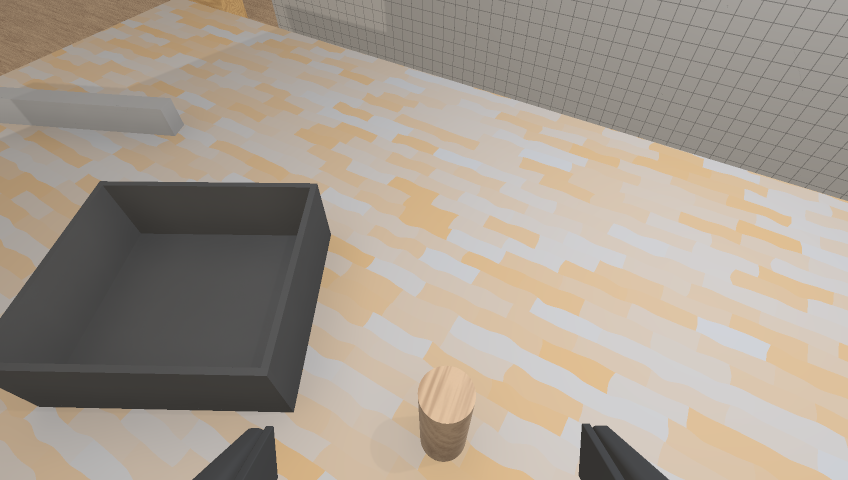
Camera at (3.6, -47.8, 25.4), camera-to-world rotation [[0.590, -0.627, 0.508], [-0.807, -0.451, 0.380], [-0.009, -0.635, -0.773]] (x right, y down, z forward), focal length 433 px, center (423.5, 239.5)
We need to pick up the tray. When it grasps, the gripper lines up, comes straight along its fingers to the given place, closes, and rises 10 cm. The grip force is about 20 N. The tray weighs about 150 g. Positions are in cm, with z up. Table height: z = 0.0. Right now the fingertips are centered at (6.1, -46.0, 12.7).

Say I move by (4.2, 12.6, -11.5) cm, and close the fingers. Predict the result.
A finger hits the tray on the way in.

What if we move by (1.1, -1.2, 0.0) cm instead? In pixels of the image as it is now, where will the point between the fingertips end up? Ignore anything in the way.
(488, 444)

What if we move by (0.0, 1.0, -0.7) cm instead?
(400, 435)

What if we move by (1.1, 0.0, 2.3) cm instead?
(455, 385)

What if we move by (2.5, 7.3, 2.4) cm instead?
(288, 219)
